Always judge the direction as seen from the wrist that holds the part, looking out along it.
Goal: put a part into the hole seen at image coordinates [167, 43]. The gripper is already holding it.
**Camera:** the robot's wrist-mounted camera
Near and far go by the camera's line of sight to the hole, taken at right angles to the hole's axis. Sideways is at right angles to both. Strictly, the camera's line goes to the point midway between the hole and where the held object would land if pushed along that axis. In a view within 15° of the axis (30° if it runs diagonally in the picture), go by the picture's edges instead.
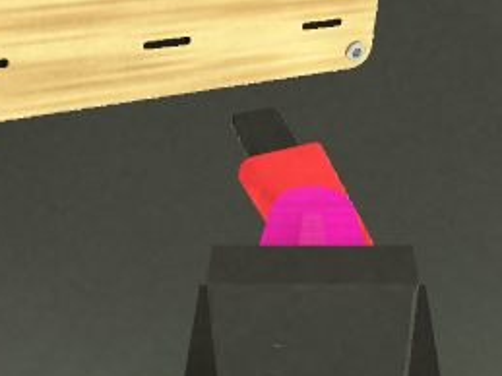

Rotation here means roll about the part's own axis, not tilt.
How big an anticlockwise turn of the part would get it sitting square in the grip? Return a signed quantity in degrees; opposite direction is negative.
3
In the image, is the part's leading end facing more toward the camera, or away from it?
Away
